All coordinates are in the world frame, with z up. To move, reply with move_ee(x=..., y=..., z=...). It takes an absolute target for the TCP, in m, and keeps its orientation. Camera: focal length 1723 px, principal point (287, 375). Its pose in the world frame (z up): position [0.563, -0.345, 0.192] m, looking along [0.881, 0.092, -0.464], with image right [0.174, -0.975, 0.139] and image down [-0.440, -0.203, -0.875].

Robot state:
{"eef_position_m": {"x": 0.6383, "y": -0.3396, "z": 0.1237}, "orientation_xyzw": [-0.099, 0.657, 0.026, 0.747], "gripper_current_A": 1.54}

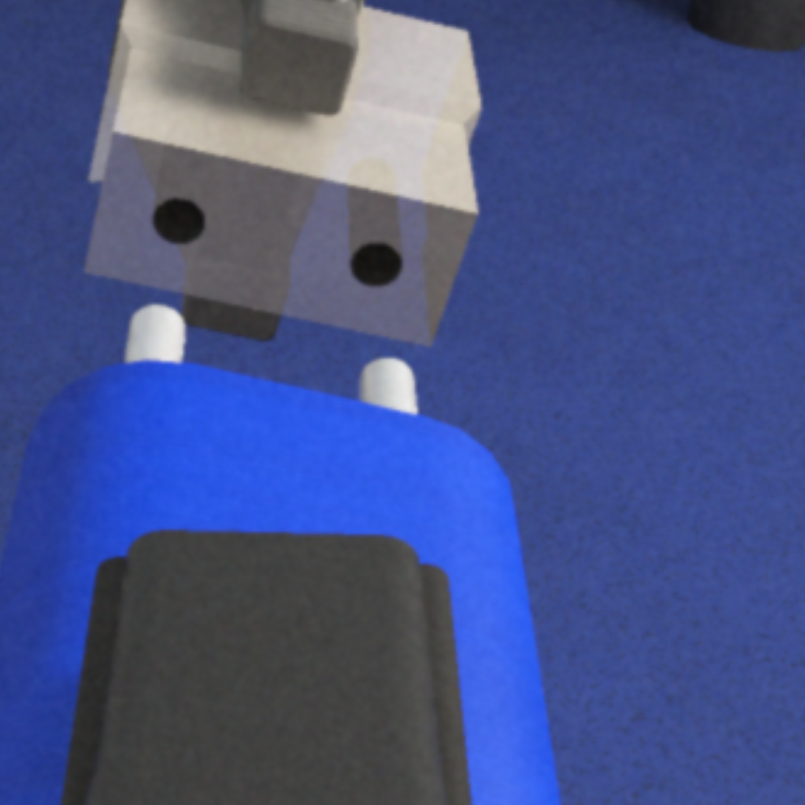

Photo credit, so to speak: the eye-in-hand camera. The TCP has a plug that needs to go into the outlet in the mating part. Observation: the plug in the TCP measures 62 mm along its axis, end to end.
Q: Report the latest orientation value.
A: [-0.099, 0.657, 0.026, 0.747]
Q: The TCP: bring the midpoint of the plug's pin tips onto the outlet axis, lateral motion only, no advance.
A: move_ee(x=0.6389, y=-0.3401, z=0.1194)
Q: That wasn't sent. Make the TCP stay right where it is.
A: move_ee(x=0.6383, y=-0.3396, z=0.1237)
